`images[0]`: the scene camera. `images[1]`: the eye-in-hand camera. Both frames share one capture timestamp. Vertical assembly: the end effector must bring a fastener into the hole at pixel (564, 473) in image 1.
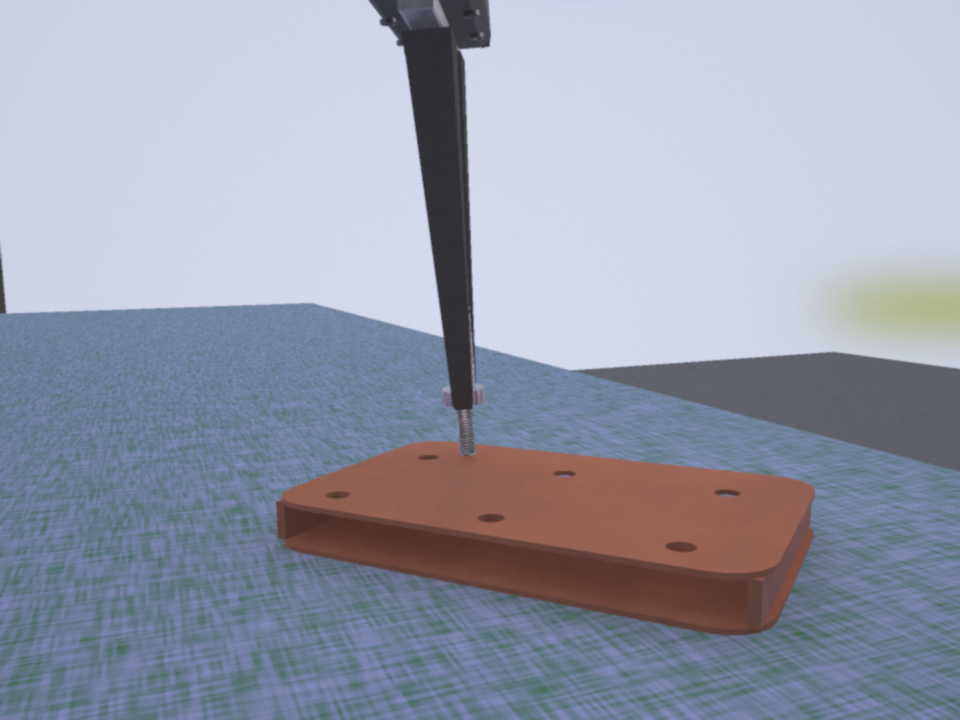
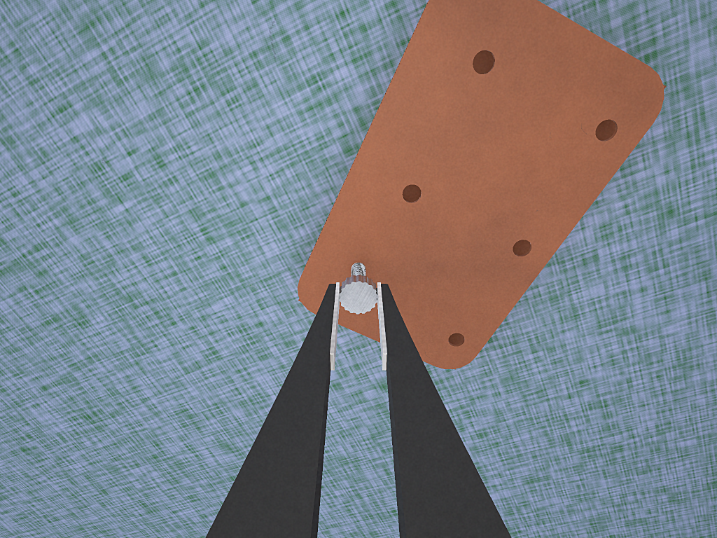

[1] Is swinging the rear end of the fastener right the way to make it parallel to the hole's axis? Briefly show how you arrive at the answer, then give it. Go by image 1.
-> Tip at (467, 453)
10 mm back along its center line: (465, 425)
If it were straight, that would be at (467, 424)
The difference has a component of 1.8 px left
At about 2.97 px/mm, that's 1.8 / 2.97 = 0.6 mm
Its rear end leans asin(0.6 / 10) = 3° that way, so its tip points right
=> Yes
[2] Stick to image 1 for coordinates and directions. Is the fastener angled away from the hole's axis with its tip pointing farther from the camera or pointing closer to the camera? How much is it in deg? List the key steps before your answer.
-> If it were straight, the fastener would be seen about 77° from end-on
It's seen about 73° from end-on
Its rear end leans 77 - 73 = 4° closer to the camera, so its tip points farther from the camera
=> Farther, 4 degrees
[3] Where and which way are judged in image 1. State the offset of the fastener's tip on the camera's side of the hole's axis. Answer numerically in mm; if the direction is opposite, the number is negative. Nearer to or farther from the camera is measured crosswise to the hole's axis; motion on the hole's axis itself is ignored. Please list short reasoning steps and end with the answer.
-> Image 1: tip at (467, 453), hole at (564, 473)
Image 2: tip at (358, 268), hole at (411, 193)
Let g be the gap along the axis, d the offset away from image 1's camera, and s the offset to the right in image 1
s ≈ -31.3 mm
In image 1 it looks 6.3 mm out along the axis: 0.97 g + 0.25 d + 0.02 s = 6.3
In image 2 it looks -27.7 mm across the axis (right is positive): -0.97 d + 0.24 s = -27.7
Solving: g = 1.8 mm, d = 20.8 mm
=> -20.8
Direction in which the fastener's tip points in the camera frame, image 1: [0.08, 0.98, 0.19]
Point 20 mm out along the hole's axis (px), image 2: (415, 209)
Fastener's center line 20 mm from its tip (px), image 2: (358, 293)
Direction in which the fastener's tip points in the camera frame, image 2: [0.00, -0.48, 0.88]
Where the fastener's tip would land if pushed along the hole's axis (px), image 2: (358, 266)
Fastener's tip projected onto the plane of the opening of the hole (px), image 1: (467, 458)
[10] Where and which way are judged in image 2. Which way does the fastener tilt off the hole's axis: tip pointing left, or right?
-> Left
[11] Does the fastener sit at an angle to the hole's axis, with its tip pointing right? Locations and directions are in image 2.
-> No
